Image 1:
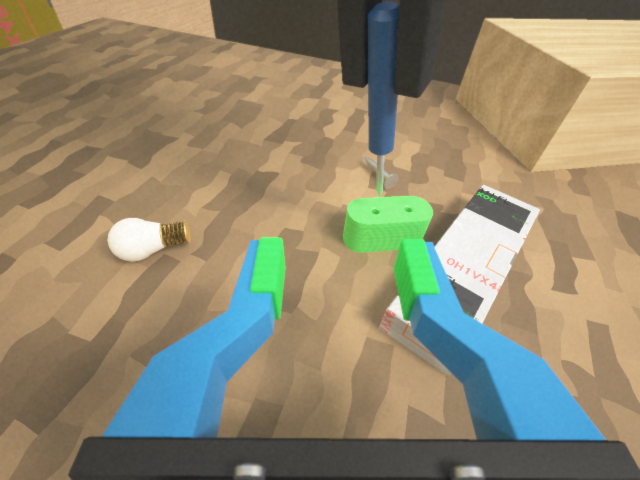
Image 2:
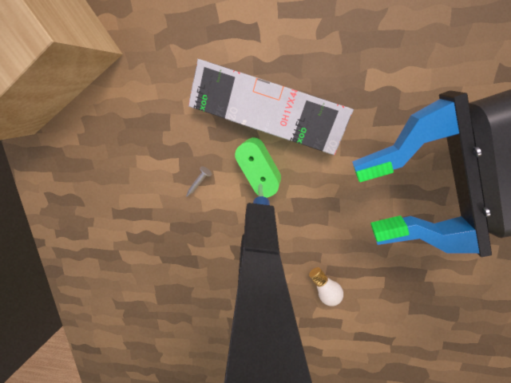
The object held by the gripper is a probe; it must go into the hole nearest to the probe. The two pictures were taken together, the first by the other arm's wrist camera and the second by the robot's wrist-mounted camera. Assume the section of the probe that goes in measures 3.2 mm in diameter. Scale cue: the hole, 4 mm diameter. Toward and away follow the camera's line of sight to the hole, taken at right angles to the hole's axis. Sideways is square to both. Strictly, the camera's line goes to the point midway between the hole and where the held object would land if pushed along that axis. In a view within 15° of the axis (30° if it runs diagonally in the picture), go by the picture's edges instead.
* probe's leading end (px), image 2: (260, 183)
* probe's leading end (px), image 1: (379, 196)
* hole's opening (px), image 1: (375, 210)
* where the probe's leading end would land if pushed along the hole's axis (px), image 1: (375, 210)
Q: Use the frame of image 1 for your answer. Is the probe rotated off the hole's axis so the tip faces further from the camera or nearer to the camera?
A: further
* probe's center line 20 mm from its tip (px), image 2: (260, 196)
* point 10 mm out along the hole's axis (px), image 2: (260, 183)
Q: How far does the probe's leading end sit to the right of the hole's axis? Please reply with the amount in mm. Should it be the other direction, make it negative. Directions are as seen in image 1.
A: 0
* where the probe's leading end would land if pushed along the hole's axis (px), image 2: (262, 179)
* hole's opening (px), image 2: (262, 179)
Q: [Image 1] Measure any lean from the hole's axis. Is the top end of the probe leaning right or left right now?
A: Left
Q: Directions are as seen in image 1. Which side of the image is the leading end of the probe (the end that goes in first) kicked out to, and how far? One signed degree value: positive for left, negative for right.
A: -8°
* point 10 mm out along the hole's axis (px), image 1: (379, 195)
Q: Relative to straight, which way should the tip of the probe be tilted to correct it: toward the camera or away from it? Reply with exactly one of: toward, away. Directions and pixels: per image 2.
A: away
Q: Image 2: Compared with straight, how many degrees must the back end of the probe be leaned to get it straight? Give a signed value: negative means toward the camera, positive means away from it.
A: -2°
